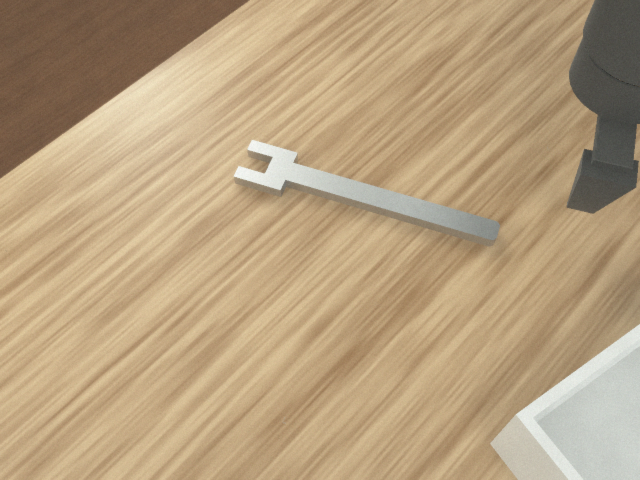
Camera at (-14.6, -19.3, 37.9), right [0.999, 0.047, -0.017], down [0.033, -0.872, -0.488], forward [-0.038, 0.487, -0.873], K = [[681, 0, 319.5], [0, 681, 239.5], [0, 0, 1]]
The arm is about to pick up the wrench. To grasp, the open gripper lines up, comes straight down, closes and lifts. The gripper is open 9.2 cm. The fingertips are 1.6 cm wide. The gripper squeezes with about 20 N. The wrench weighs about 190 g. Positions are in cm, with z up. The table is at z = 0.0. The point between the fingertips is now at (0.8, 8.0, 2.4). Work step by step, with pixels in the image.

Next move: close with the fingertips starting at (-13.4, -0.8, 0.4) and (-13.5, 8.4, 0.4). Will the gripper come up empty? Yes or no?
Open fingertips: (363, 275) and (364, 153)
Their height above the table: 0.4 cm
Way in: clear.
The fingers overlap it by 0.5 cm from their tips.
Width at the pads: 1.9 cm
Once gripped, the pads press on it head-on.
Weight: about 190 g
Center of mass: (354, 193), 0.7 cm horizontally from the middle of where it's gripped
The pads can hold that.
Answer: No
